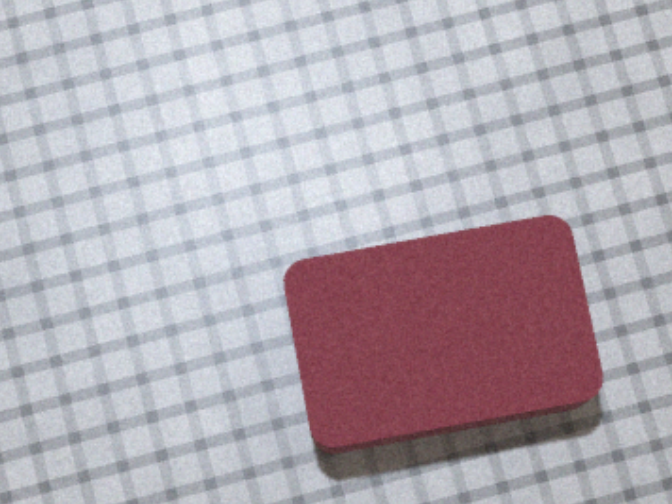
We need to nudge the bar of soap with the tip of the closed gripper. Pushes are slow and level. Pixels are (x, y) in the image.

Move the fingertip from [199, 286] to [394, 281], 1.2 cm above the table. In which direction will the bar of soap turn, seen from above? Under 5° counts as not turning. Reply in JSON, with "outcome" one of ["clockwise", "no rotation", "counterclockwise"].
{"outcome": "clockwise"}
